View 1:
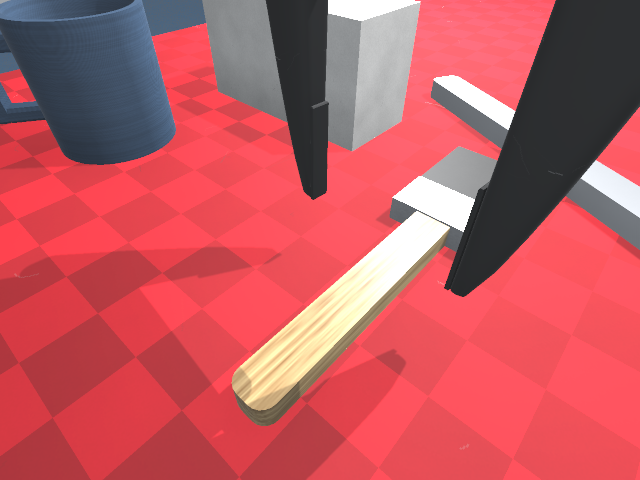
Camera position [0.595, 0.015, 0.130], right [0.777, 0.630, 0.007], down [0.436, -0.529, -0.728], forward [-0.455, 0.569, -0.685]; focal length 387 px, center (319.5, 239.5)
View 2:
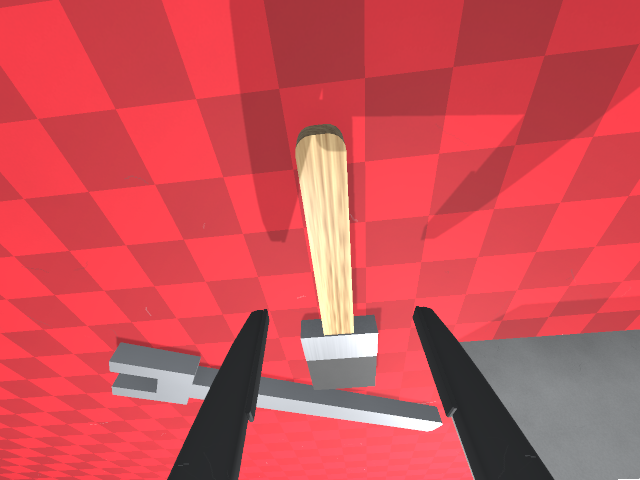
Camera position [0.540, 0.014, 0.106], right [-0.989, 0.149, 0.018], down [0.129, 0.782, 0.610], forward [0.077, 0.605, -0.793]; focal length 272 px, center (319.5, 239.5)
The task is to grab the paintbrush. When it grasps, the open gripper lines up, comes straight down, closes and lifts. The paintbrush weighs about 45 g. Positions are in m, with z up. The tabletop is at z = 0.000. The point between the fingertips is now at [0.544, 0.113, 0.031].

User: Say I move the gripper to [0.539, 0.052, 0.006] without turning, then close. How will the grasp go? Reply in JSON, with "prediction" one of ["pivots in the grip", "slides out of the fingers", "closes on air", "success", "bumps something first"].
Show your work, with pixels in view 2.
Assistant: Open fingertips: [247, 156] and [417, 153]
Their height above the table: 0.006 m
Way in: clear.
The fingers overlap it by 0.006 m from their tips.
Width at the pads: 0.018 m
Once gripped, the pads press on it head-on.
Weight: about 45 g
Center of mass: [338, 322], 0.104 m horizontally from the middle of where it's gripped
The pads can hold that.
Answer: {"prediction": "success"}
